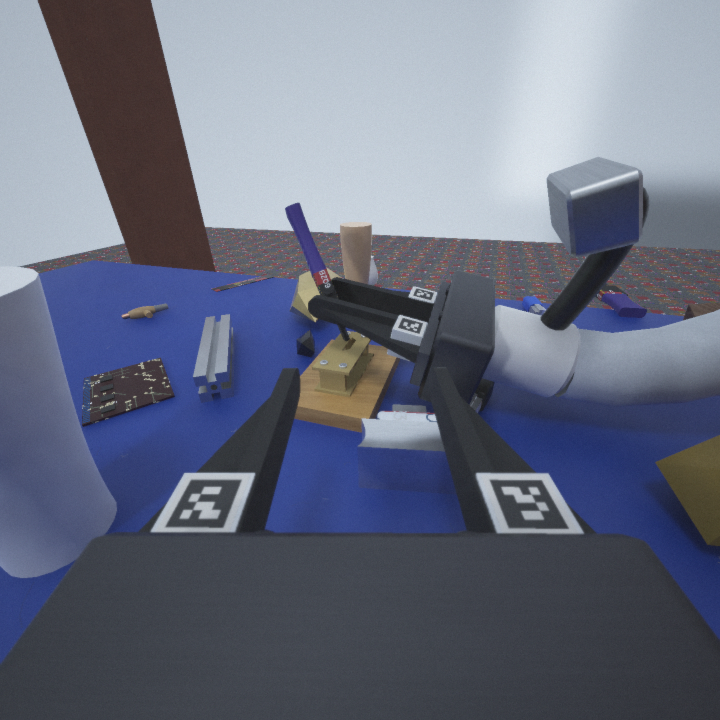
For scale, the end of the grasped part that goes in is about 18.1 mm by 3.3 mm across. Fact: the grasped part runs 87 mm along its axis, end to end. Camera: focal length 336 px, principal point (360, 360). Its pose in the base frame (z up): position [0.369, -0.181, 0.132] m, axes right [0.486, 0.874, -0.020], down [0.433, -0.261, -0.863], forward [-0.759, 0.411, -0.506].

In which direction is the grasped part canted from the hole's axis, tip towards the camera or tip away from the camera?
Towards
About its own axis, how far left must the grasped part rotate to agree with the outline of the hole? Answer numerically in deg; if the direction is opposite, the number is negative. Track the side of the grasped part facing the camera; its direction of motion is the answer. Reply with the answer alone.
31
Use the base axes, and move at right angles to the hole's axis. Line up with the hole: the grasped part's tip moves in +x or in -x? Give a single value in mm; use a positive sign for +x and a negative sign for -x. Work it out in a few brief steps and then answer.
Move right ≈ 1.8 mm, along [0.44, 0.90, 0.00]
Move away from the camera ≈ 1.1 mm, along [-0.90, 0.44, 0.00]
x: 1.8 × 0.44 + 1.1 × -0.9 = -0.2 mm
Final answer: -0.2
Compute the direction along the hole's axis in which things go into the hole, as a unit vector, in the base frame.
[0.00, 0.00, -1.00]
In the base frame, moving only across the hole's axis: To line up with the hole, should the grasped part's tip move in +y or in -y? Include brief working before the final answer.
Move right ≈ 1.8 mm, along [0.44, 0.90, 0.00]
Move away from the camera ≈ 1.1 mm, along [-0.90, 0.44, 0.00]
y: 1.8 × 0.9 + 1.1 × 0.44 = 2.1 mm
Final answer: +y
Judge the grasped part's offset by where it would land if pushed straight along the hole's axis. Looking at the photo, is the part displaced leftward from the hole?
Yes
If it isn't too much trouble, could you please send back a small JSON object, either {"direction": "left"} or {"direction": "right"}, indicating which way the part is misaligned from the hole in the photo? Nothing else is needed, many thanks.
{"direction": "left"}
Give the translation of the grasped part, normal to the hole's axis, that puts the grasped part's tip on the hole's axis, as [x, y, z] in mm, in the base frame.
[-0.2, 2.1, 0.0]
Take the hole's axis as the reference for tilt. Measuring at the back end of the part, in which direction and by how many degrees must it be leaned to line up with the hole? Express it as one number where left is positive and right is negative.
-20°
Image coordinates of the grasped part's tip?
(346, 339)
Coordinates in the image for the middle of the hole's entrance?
(349, 344)
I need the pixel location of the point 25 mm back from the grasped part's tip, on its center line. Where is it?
(332, 304)
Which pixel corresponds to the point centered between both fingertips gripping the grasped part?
(319, 294)
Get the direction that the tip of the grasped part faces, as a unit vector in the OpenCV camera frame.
[0.38, 0.91, 0.17]
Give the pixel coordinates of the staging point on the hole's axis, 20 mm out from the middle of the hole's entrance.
(348, 316)
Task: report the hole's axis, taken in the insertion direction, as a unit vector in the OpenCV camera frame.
[0.02, 0.86, 0.51]
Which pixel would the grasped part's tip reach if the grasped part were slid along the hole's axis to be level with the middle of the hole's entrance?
(347, 345)
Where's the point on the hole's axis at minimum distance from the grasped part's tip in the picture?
(349, 338)
